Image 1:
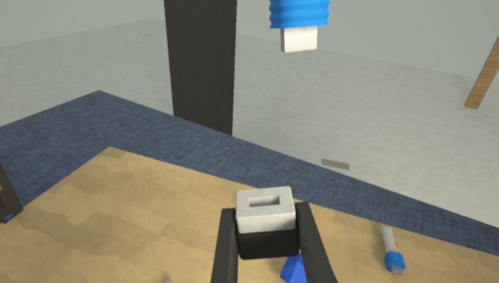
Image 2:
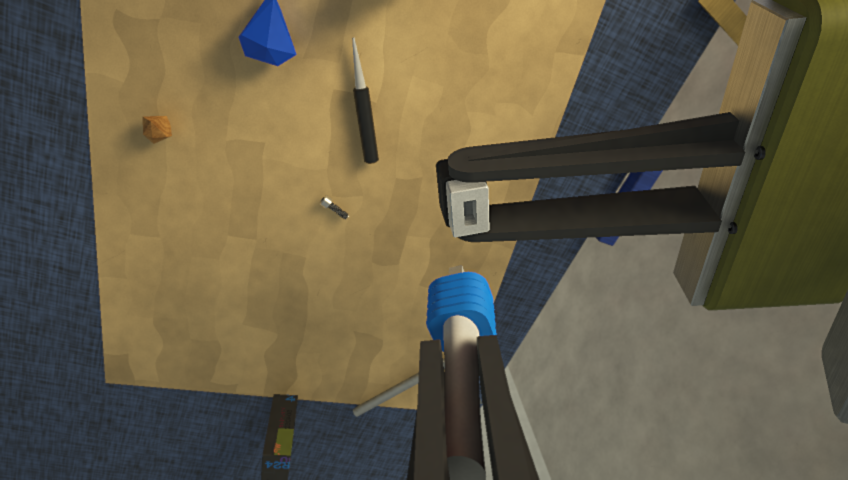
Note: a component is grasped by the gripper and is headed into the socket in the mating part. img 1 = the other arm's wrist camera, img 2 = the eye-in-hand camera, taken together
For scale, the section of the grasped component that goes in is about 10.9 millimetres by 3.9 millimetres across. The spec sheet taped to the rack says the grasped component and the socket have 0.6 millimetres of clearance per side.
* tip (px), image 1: (298, 50)
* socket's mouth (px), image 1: (264, 201)
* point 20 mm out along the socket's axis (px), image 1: (260, 160)
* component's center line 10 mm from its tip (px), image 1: (298, 17)
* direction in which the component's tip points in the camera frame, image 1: [0.07, 0.92, 0.37]
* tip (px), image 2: (460, 279)
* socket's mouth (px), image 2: (470, 213)
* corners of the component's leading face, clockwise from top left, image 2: (449, 267), (461, 264), (471, 290), (459, 292)
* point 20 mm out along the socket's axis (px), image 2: (482, 244)
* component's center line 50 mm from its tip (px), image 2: (462, 434)
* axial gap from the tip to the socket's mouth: 52.5 mm
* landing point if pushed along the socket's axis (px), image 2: (431, 185)
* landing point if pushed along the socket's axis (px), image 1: (299, 173)

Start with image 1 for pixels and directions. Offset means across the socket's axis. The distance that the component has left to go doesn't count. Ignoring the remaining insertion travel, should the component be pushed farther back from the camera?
No.

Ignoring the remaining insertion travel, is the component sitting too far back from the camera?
Yes.

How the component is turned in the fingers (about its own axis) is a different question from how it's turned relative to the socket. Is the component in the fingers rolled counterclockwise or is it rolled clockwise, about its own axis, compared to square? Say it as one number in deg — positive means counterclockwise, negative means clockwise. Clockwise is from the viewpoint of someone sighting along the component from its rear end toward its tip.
13

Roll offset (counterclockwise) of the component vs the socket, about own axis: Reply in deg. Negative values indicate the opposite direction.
13

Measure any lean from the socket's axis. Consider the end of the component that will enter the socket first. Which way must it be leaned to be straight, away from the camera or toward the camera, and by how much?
Away from the camera, 12°

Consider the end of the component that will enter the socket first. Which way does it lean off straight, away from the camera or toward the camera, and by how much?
Toward the camera, 12°

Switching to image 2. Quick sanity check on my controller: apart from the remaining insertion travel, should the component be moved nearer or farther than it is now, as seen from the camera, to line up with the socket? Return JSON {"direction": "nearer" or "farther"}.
{"direction": "farther"}

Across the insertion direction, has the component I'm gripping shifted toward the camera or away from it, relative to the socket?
It has shifted toward the camera.
